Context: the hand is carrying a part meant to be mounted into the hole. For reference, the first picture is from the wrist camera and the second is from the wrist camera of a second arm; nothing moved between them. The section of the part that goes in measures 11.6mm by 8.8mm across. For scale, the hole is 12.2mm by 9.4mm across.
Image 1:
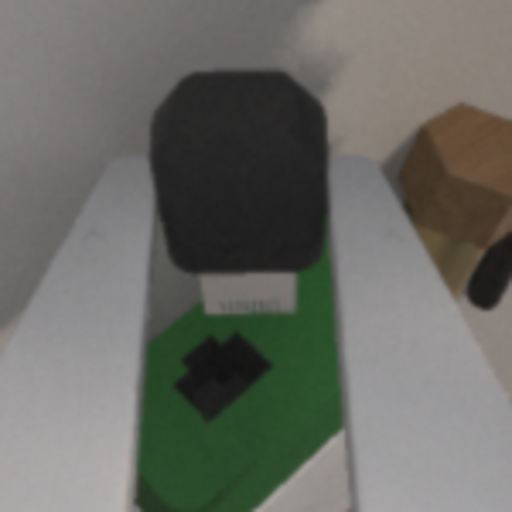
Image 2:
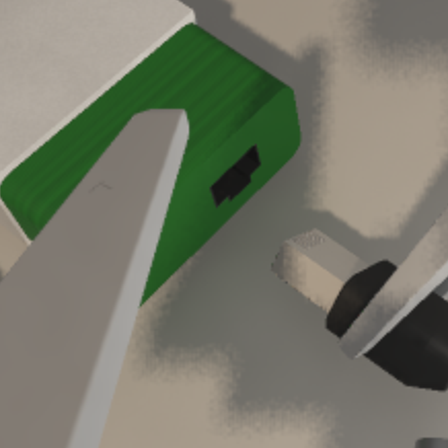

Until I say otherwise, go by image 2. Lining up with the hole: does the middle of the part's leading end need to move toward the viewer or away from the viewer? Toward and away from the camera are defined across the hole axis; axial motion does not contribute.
away
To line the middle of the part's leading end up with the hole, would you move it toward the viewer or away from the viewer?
away
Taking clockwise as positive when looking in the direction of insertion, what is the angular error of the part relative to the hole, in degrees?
43°
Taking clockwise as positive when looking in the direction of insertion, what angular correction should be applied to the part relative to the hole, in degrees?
-43°
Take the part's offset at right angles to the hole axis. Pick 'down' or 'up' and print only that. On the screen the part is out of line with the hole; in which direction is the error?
down
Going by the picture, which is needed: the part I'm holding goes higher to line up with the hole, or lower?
higher
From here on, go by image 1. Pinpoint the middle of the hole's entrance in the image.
[223, 375]
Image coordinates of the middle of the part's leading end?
[250, 291]
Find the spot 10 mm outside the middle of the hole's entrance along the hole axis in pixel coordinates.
[222, 346]
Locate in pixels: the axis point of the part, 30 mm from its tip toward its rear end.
[240, 157]
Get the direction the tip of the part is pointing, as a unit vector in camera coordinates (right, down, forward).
[0.05, 0.52, 0.85]
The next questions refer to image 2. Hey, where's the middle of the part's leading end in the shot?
[292, 248]
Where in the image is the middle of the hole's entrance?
[236, 175]
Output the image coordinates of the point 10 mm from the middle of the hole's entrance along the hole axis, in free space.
[274, 202]
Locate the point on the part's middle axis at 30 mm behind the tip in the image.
[420, 337]
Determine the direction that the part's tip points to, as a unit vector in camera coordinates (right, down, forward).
[-0.81, -0.53, 0.24]
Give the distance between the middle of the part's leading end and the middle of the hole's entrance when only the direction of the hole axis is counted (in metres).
0.0195 m
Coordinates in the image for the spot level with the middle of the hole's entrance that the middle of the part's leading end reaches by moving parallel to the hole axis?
[217, 193]
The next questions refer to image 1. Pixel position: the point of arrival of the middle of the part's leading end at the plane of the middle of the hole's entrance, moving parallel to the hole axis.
[249, 353]
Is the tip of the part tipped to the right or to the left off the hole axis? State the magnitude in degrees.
right, 3 degrees
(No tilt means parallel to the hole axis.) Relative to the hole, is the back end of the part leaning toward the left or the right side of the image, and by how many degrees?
Toward the left side, 3 degrees
